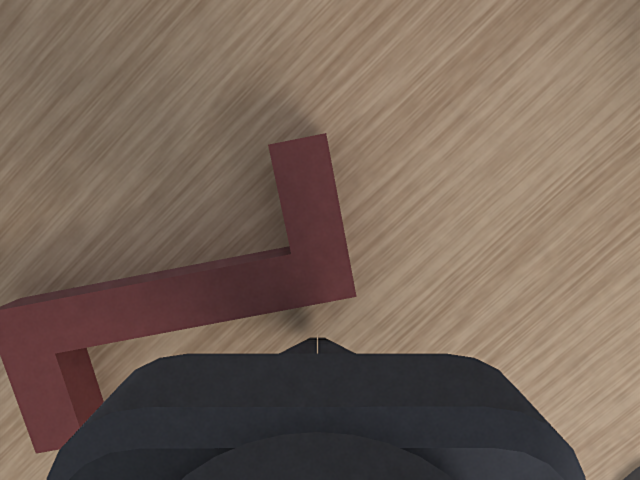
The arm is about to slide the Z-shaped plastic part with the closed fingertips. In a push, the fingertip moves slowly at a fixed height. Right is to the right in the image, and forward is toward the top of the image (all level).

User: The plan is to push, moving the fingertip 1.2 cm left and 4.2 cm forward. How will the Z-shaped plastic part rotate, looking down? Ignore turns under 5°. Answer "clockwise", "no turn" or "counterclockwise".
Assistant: counterclockwise

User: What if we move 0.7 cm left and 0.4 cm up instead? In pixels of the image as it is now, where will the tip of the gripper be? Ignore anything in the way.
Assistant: [298, 350]
